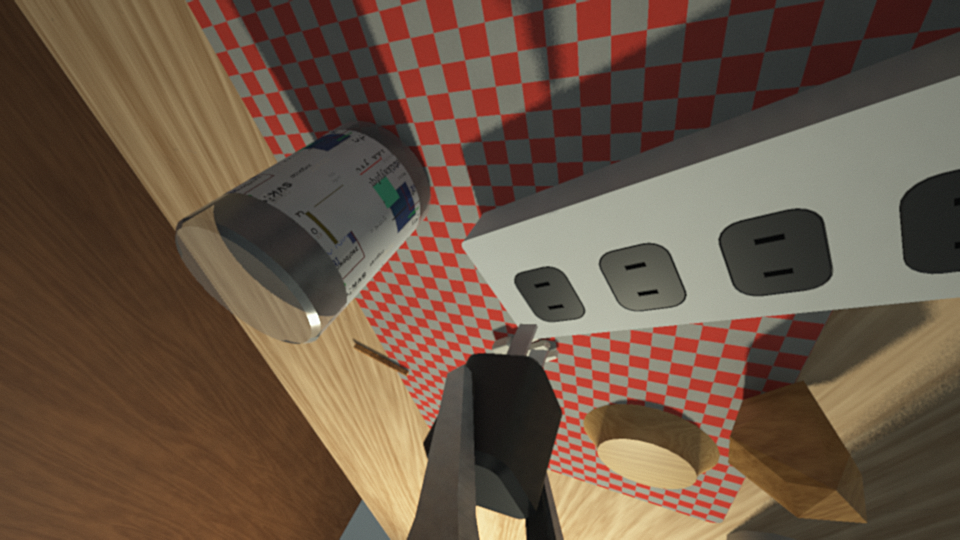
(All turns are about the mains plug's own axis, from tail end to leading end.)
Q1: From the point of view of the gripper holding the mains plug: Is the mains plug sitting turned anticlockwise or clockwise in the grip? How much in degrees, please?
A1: Clockwise, 13°

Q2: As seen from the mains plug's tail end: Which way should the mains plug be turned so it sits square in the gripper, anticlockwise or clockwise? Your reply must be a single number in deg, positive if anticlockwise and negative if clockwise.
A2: 13

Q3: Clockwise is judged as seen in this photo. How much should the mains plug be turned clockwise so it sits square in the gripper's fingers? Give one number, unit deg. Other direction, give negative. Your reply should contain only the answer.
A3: -13
